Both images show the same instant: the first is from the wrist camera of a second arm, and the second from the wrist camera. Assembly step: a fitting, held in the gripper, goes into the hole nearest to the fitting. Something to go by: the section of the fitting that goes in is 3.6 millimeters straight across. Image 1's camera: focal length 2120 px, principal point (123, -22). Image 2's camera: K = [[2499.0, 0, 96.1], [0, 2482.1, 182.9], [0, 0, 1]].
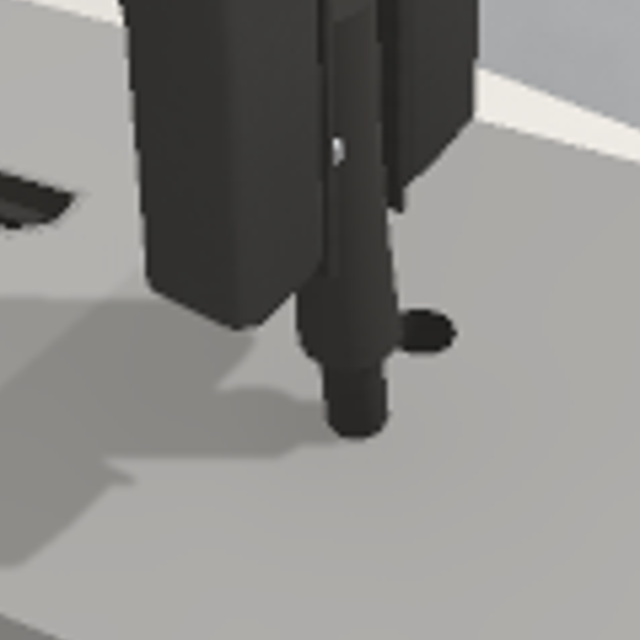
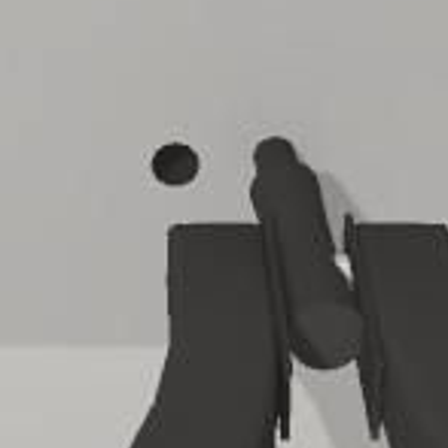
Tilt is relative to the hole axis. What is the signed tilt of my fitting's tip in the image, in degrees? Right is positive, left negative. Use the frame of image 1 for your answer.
3.0°

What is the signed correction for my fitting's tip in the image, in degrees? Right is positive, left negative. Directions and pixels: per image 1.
-3.0°

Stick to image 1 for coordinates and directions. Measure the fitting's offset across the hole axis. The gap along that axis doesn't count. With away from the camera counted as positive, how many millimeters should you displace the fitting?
7.5 mm

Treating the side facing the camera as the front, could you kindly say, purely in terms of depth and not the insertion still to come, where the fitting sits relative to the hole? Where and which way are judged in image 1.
In front of it

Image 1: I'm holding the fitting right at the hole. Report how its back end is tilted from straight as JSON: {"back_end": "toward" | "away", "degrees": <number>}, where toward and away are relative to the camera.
{"back_end": "toward", "degrees": 2.4}

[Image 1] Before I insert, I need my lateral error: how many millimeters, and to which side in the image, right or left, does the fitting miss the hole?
3.7 mm, left

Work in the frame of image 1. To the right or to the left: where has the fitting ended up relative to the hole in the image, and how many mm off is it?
To the left, 3.7 mm

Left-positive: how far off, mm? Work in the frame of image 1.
3.7 mm
